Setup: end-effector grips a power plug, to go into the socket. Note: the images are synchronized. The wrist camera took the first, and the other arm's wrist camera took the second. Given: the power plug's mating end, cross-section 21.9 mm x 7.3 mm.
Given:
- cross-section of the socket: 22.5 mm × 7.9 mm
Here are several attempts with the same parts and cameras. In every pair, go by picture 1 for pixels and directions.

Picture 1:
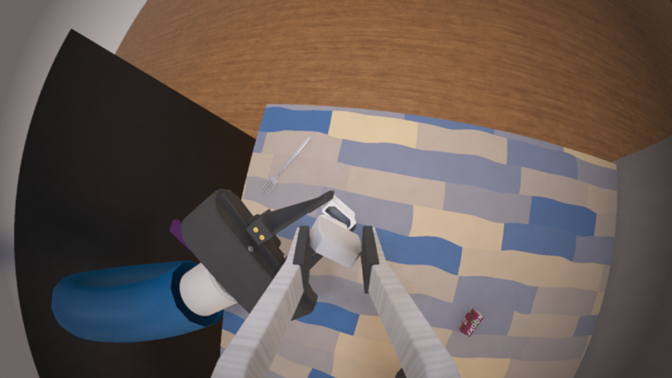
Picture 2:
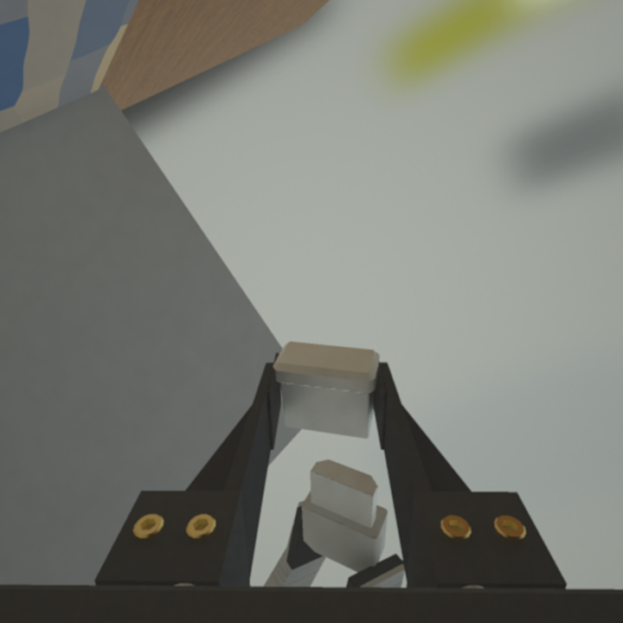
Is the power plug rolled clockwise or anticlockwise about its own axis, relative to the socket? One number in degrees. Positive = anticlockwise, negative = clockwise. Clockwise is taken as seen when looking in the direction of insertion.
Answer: +13
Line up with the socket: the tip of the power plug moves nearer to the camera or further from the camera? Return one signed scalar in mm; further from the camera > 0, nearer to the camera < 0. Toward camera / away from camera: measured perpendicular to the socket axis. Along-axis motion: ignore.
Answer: +2.5
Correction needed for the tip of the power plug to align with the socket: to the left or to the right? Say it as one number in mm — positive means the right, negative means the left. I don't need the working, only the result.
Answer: +4.7
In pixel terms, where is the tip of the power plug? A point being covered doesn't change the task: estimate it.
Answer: (333, 224)
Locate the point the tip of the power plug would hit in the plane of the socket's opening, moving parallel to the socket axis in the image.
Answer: (332, 214)
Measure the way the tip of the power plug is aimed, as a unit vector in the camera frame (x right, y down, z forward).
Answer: [-0.05, -0.23, 0.97]

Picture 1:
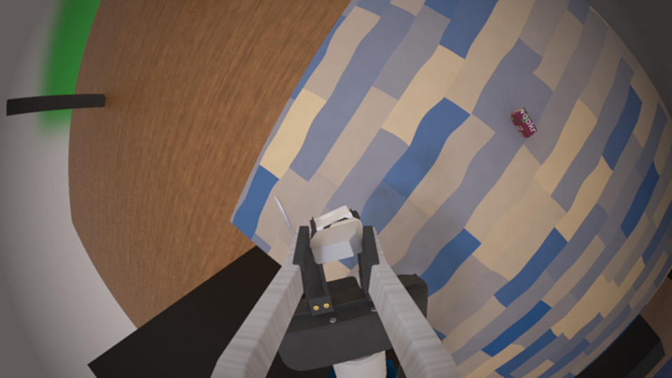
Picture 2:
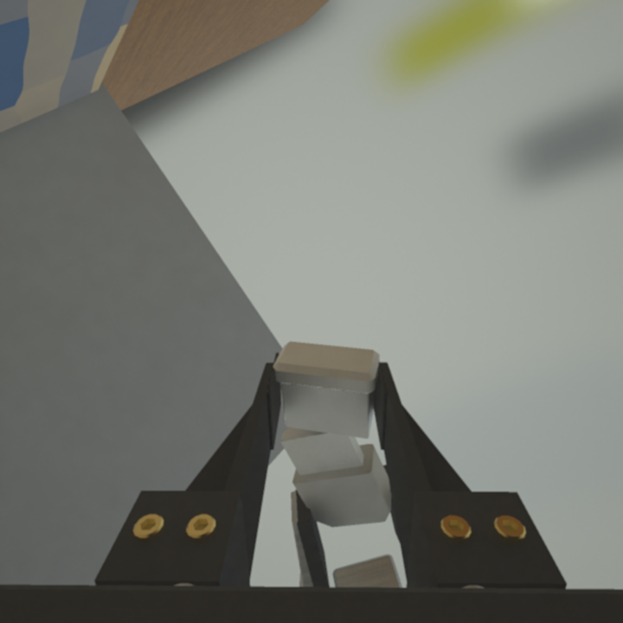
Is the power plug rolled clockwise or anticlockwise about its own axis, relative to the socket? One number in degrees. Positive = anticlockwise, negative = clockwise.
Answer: -4
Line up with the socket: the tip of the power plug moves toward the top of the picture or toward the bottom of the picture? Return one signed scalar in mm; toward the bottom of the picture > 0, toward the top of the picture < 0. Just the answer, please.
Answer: +1.9
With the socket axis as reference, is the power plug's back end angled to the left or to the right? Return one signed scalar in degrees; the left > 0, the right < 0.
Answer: +18
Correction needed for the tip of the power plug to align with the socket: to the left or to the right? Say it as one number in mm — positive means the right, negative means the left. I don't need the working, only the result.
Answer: -4.8
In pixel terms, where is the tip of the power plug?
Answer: (344, 225)
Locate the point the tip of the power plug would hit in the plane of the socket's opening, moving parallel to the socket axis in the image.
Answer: (343, 224)
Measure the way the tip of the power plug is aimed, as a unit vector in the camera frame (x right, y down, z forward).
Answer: [0.18, -0.20, 0.96]
